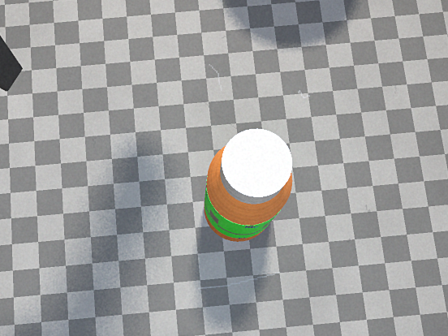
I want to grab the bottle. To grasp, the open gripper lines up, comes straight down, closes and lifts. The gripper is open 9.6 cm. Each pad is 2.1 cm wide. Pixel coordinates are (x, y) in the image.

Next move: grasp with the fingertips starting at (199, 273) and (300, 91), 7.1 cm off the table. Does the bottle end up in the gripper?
Yes.
